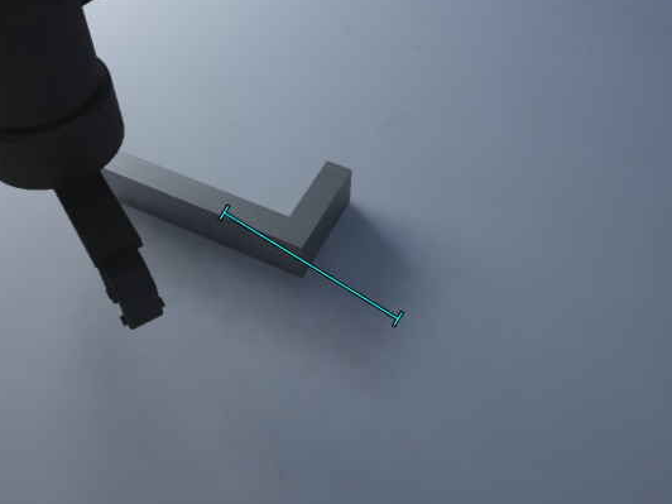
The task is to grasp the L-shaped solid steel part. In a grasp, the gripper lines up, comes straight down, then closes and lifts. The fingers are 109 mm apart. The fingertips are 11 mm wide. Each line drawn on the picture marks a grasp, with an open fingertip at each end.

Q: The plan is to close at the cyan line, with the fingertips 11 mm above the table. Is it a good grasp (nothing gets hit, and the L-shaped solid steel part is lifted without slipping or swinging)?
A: No.
